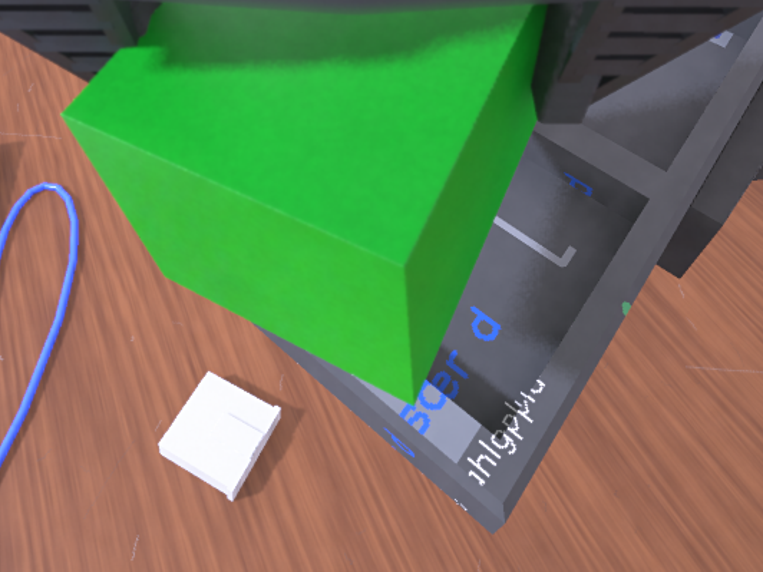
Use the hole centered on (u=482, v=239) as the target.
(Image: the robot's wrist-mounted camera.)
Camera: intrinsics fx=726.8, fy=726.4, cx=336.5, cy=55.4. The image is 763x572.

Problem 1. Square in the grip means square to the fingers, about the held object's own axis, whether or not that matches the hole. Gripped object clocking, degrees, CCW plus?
-27°
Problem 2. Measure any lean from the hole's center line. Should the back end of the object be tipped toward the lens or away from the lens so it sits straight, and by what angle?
Toward the lens, 2°
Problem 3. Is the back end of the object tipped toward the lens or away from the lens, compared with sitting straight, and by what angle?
Away from the lens, 2°
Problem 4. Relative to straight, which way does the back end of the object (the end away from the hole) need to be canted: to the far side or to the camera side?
Camera side
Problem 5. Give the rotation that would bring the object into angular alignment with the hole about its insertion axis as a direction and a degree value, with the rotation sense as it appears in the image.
clockwise 12 deg
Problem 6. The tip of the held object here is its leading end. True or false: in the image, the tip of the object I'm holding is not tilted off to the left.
True
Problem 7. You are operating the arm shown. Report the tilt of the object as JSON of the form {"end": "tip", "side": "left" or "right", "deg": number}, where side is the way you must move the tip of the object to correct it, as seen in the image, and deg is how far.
{"end": "tip", "side": "left", "deg": 4}
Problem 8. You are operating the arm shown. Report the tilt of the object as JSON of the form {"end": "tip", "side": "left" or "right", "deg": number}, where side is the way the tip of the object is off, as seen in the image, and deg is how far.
{"end": "tip", "side": "right", "deg": 4}
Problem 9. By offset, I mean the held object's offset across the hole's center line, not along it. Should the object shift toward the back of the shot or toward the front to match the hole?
Toward the back
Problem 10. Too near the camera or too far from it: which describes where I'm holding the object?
Too near the camera.
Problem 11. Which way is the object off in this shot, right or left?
It's off to the left.
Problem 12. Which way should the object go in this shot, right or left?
It should go right.
